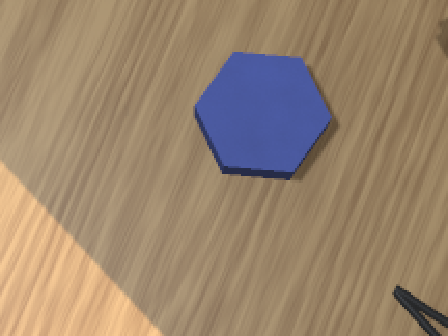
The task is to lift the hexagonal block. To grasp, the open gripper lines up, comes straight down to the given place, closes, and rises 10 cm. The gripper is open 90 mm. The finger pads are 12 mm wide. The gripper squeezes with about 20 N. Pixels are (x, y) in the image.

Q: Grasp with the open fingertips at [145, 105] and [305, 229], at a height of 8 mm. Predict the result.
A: A finger catches its edge, and pushes it aside.
